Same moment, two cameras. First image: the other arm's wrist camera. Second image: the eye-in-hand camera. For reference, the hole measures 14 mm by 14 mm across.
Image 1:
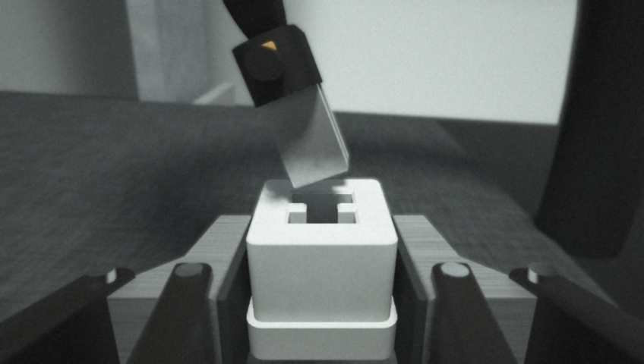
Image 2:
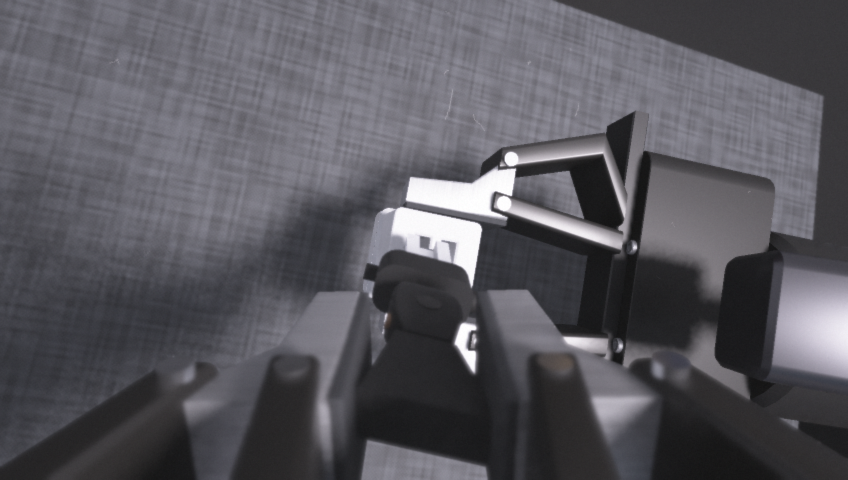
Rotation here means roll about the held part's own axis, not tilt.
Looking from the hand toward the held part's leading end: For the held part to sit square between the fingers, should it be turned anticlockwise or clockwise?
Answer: Anticlockwise
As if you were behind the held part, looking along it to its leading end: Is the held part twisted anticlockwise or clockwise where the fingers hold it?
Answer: Clockwise
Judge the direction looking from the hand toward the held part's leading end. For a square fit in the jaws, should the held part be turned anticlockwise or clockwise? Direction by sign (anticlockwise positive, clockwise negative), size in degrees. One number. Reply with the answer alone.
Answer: 16
